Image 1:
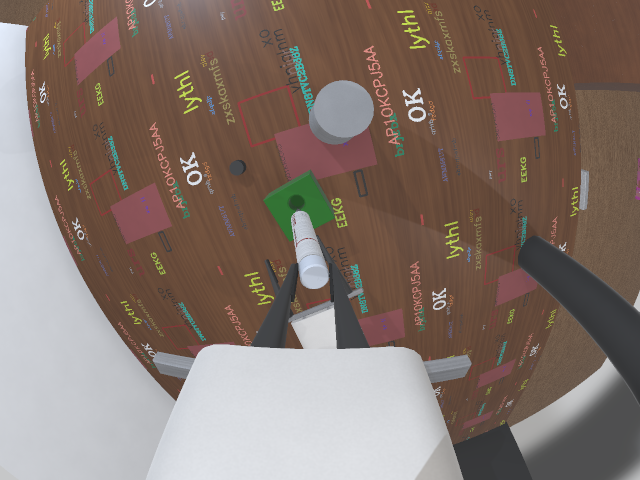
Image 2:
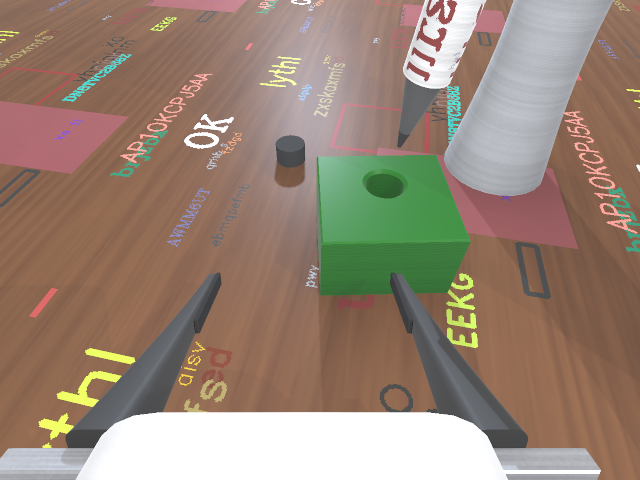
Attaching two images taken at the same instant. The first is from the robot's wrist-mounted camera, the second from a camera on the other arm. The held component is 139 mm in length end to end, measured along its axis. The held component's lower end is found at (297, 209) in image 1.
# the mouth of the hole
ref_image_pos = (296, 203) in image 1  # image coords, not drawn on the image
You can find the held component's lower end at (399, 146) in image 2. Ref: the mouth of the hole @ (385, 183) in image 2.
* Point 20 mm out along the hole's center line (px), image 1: (294, 208)
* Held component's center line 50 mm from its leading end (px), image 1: (301, 225)
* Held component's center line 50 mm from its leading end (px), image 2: (442, 32)
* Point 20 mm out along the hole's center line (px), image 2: (391, 148)
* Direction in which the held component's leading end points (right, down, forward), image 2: [-0.13, 0.59, 0.79]
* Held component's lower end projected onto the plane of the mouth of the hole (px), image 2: (391, 185)
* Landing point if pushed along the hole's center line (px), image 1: (299, 203)
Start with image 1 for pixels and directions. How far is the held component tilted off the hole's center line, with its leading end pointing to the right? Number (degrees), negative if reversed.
-8.9
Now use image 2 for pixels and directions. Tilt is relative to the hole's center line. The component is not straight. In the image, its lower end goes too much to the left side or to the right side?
left
